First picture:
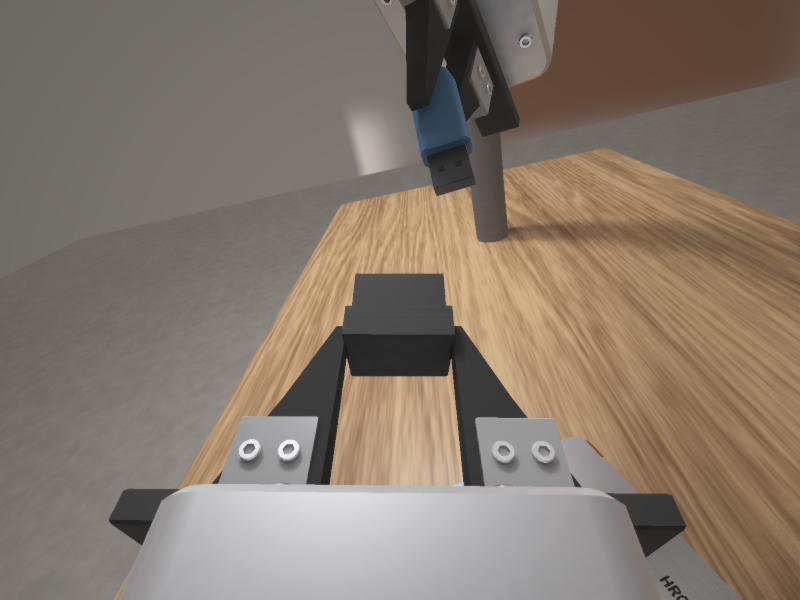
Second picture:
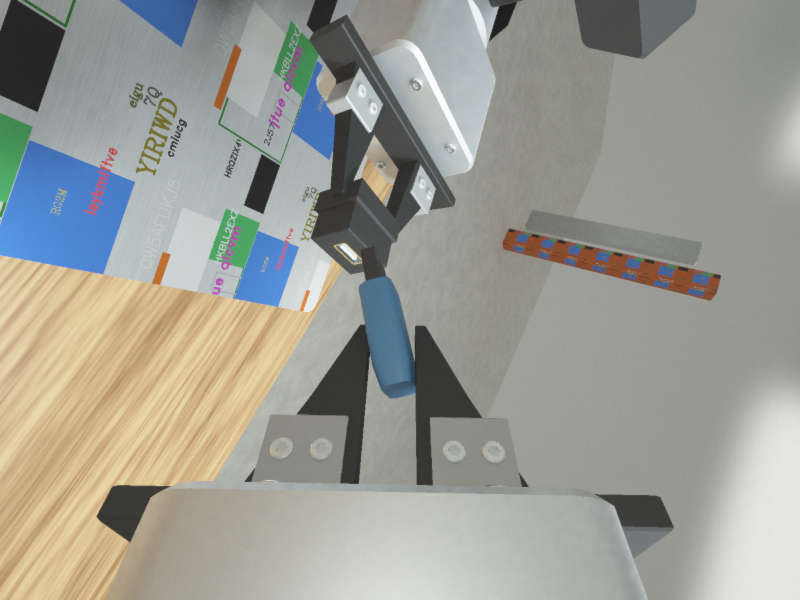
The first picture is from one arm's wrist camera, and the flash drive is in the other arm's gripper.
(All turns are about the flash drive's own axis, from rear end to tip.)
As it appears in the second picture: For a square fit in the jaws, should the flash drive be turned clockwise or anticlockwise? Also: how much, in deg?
clockwise, 13 deg

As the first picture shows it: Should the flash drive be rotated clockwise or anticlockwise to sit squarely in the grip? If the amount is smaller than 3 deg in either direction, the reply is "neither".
anticlockwise

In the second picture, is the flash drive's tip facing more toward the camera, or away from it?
away

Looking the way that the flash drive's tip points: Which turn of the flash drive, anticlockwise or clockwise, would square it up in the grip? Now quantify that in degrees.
clockwise, 13 deg
